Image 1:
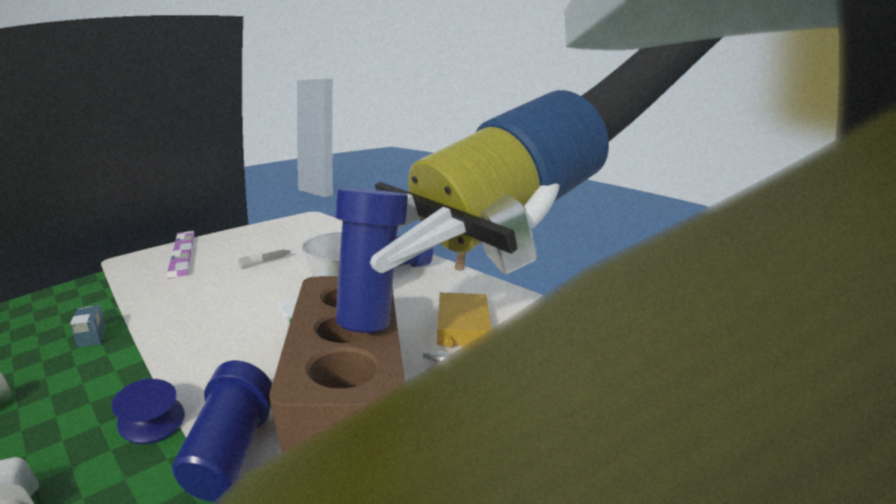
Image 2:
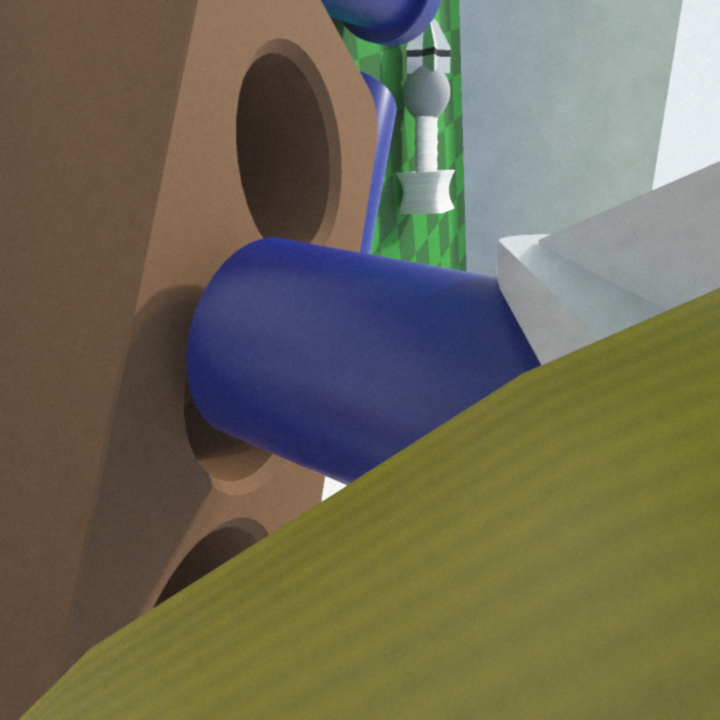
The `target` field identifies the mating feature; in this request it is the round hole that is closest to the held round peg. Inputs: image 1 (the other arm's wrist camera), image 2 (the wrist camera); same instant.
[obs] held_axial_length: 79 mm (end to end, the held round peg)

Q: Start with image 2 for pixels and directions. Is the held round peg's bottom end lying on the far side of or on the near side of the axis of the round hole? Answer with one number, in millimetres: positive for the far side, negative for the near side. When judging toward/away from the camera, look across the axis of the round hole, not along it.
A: -10.0
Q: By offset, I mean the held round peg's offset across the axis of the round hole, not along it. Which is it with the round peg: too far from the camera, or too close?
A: Too close to the camera, 10.0 mm.
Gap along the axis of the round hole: 4.8 mm
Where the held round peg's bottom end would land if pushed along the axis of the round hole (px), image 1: (362, 331)
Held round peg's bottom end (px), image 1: (362, 324)
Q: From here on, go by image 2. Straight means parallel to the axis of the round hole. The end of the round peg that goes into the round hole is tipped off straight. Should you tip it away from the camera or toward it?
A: toward
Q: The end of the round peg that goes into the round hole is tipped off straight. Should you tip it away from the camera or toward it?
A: toward
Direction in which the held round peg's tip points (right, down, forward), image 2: [-0.85, -0.25, 0.47]
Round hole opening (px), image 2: (259, 384)
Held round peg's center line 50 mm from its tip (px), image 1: (368, 241)
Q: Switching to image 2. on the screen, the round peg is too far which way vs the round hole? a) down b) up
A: b
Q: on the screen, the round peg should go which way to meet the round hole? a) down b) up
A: a
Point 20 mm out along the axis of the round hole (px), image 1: (343, 296)
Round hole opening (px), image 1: (345, 326)
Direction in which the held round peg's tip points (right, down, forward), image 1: [-0.11, 0.98, 0.17]
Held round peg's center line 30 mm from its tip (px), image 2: (424, 386)
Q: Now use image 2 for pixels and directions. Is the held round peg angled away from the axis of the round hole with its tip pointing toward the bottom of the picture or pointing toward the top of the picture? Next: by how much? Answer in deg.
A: Up, 9 degrees
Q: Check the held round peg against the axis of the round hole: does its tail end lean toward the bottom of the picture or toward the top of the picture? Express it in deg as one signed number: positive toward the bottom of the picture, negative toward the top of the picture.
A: 9
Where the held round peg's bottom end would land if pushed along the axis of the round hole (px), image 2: (232, 333)
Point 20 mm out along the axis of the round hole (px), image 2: (360, 397)
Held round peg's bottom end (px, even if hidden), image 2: (256, 336)
